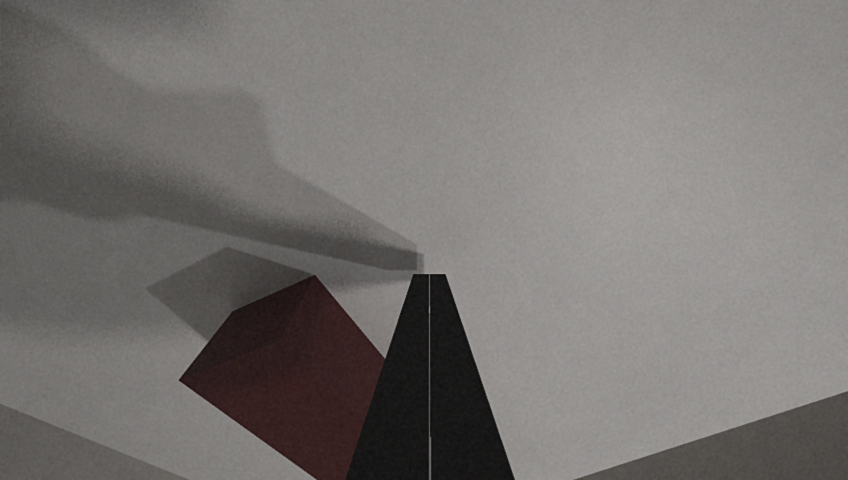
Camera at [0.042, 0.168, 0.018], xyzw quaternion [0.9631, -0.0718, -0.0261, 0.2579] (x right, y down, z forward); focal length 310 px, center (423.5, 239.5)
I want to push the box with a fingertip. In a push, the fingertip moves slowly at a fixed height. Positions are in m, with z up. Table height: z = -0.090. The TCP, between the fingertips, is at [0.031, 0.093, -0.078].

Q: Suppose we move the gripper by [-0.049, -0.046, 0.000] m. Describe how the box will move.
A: It slides along with almost no turn.

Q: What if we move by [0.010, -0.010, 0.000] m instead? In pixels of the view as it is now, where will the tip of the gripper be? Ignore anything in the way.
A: [457, 300]
